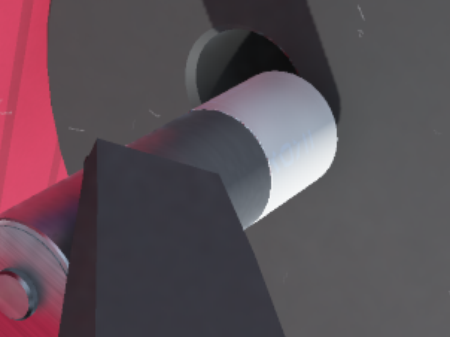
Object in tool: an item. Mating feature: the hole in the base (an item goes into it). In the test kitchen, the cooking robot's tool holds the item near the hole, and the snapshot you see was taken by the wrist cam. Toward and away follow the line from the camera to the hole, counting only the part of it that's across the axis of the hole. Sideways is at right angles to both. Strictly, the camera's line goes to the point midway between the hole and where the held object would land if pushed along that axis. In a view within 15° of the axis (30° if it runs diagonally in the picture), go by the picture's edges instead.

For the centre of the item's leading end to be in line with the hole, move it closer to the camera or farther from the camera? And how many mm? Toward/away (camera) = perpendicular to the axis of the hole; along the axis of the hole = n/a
5 mm farther

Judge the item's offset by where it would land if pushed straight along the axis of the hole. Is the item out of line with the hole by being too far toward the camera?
Yes

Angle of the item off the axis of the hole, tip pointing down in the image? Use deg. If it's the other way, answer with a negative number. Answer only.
2

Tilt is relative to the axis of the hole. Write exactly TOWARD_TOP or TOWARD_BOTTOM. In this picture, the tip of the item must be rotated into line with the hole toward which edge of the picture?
TOWARD_TOP

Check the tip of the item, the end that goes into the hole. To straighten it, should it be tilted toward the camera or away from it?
Toward the camera

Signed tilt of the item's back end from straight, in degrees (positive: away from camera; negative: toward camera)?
-6°

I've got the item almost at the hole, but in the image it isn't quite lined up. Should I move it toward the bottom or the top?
top

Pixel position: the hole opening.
(244, 93)

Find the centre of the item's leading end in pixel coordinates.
(284, 128)

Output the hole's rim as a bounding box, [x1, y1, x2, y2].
[191, 31, 300, 153]

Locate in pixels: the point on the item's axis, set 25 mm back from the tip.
(168, 199)

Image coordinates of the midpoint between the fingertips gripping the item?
(116, 228)

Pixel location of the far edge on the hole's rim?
(205, 121)

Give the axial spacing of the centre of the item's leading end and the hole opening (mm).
3

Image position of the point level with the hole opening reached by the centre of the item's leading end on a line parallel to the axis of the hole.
(297, 119)

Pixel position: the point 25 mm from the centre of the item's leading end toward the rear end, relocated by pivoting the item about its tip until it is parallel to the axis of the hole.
(158, 217)
